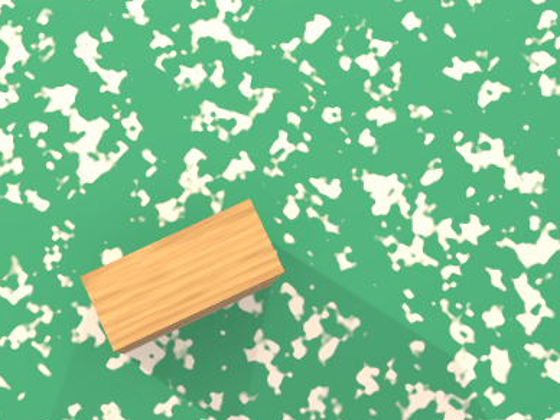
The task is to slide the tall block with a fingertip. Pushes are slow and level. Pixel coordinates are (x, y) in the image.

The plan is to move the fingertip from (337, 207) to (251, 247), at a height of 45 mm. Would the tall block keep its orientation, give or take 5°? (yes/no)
yes
